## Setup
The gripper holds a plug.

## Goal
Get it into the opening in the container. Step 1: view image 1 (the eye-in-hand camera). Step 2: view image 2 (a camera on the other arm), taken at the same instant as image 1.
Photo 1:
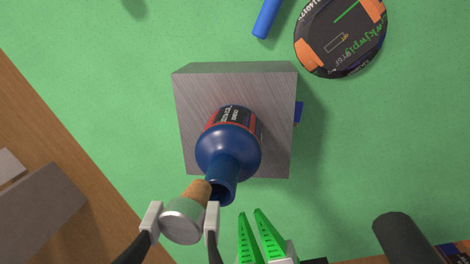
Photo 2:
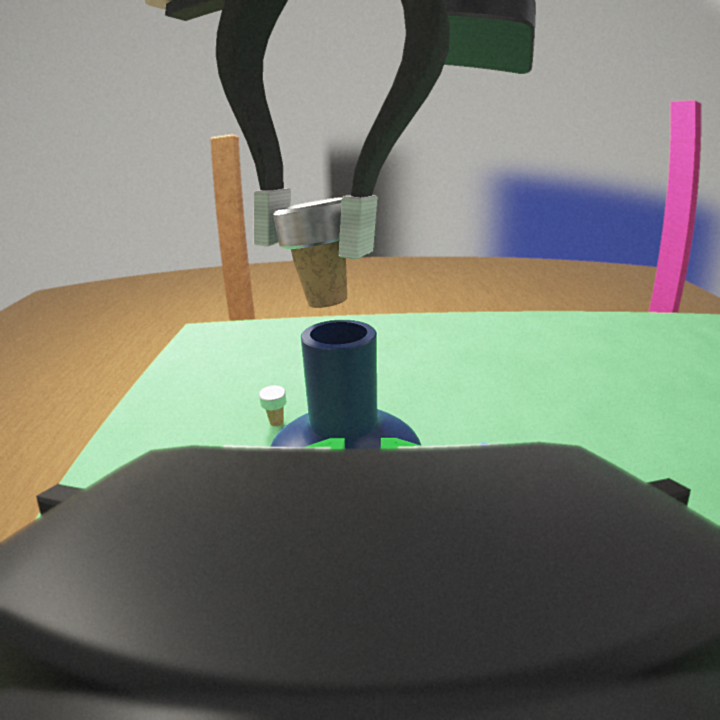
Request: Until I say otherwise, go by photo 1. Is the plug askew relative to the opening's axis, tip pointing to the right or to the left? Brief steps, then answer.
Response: Tip at (201, 187)
30 mm back along its center line: (179, 228)
If it were straight, that would be at (186, 227)
The difference has a component of 6.6 px to the left
At about 2.07 px/mm, that's 6.6 / 2.07 = 3.2 mm
Its back end leans asin(3.2 / 30) = 6° that way, so its tip points to the right
Answer: right
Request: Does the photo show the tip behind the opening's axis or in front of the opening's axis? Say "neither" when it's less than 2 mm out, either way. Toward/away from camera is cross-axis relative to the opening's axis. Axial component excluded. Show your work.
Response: Photo 1: tip at (201, 187), opening at (217, 194)
Photo 2: tip at (327, 301), opening at (338, 332)
Let g be the gap along the axis, d the offset away from photo 1's camera, and s the offset to the right in photo 1
s ≈ -10.7 mm
In photo 1 it looks -1.6 mm out along the axis: 0.68 g + 0.73 d + 0.04 s = -1.6
In photo 2 it looks 10.3 mm out along the axis: 0.92 g - 0.28 d - 0.26 s = 10.3
Solving: g = 6.0 mm, d = -7.2 mm
Answer: in front
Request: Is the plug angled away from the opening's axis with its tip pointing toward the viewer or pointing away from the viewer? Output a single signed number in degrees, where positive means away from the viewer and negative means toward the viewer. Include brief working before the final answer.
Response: If it were straight, the plug would be seen about 42° from end-on
It's seen about 47° from end-on
Its back end leans 47 - 42 = 5° away from the viewer, so its tip points toward the viewer
Answer: -5
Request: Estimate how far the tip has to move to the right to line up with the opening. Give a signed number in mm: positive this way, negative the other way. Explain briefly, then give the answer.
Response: Tip at (201, 187), opening at (217, 194)
Gap along the axis ≈ 5.9 mm
Pushed straight in, it lands at (203, 180)
Its miss has a component of 16.9 px to the left
Scale that way ≈ 1.58 px/mm
Offset = 16.9 / 1.58 = 10.7 mm
Answer: +10.7
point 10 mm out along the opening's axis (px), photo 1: (214, 205)
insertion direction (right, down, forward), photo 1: [0.11, -0.44, 0.89]
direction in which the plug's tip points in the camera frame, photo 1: [0.23, -0.46, 0.86]
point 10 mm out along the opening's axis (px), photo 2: (337, 300)
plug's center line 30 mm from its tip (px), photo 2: (311, 208)
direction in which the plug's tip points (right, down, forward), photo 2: [0.15, 0.89, 0.43]
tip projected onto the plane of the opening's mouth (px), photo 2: (328, 318)
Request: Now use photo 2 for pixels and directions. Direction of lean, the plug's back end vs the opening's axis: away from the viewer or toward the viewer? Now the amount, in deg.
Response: away, 1 deg
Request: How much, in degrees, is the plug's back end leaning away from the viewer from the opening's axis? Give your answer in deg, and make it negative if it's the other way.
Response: +1
